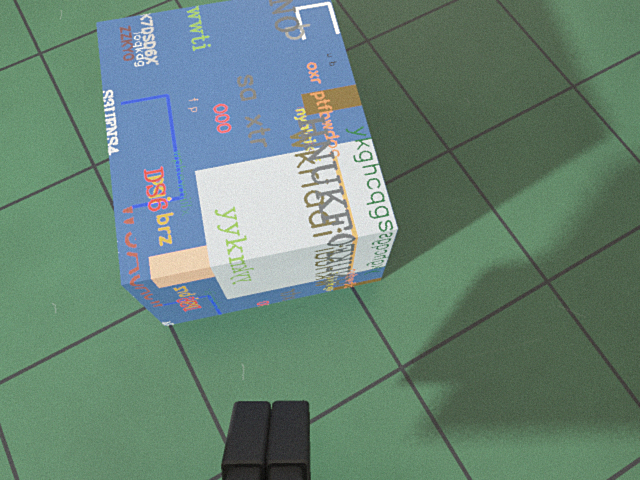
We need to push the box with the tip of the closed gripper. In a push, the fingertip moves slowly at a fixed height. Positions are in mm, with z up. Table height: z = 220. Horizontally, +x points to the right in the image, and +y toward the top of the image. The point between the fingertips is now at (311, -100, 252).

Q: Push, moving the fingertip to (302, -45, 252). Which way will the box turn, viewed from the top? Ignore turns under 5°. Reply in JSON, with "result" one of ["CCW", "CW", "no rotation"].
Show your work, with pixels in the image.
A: The push goes from (273, 441) to (249, 239).
In the image, it goes mostly up.
The center of mass is at (244, 157). Projected to the push's height, it's at (241, 142).
The push's line passes through the center of mass.
Pushing up, through the center of mass, slides it with almost no turn.
Answer: {"result": "no rotation"}

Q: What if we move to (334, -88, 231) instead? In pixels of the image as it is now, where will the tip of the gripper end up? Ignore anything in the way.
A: (357, 400)

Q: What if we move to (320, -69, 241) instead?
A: (310, 329)

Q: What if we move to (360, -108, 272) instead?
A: (493, 472)

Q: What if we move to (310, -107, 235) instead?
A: (275, 470)

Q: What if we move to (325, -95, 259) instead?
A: (329, 418)
